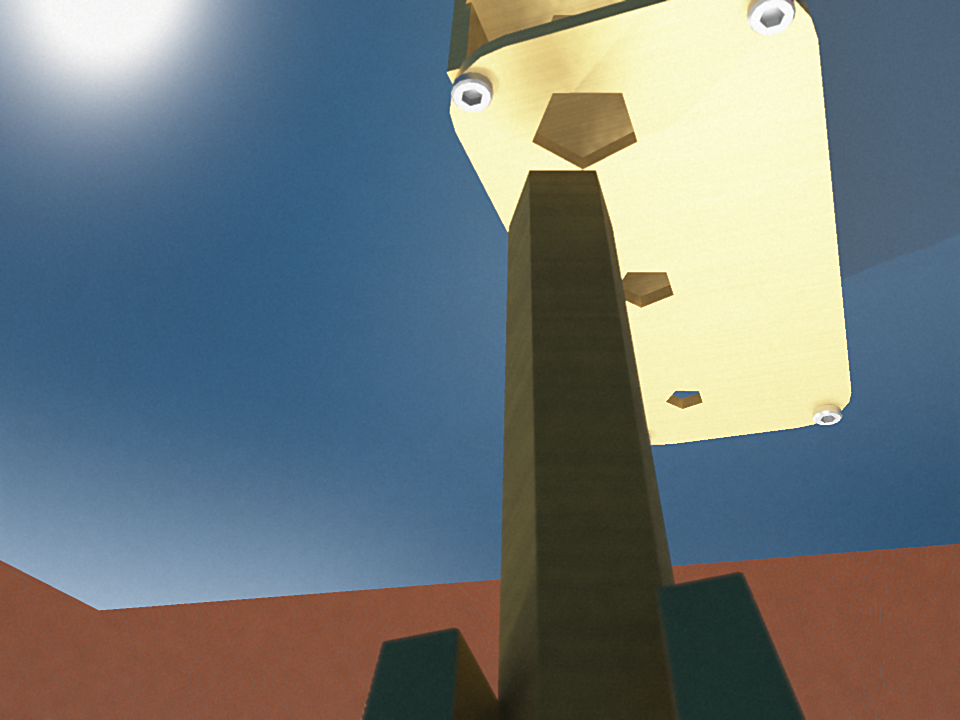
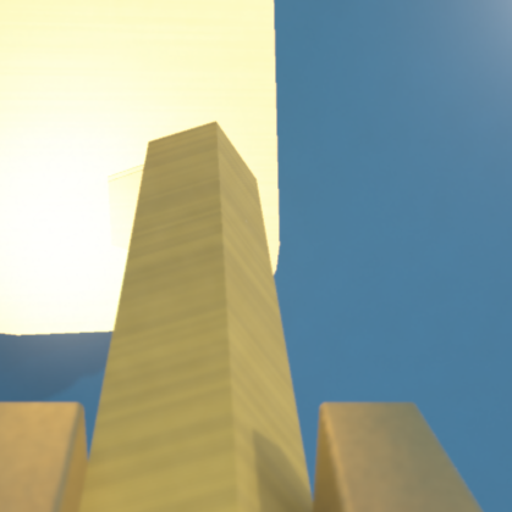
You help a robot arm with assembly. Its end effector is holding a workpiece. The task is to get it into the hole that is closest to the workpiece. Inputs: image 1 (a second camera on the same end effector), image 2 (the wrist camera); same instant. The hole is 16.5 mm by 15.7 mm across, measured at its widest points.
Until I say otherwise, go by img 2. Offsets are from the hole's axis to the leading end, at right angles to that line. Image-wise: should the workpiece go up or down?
Down
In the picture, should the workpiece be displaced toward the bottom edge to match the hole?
Yes
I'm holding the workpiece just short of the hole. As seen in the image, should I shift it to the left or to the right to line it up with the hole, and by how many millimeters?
To the left, 5.0 mm
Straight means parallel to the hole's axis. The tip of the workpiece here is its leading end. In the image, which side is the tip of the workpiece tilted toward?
Right
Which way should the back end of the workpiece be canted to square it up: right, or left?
It should be canted right.
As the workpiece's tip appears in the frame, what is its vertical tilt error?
Tip tilted up
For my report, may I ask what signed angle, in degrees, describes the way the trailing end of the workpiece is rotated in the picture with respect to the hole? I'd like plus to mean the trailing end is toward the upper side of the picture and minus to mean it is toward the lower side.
-19°
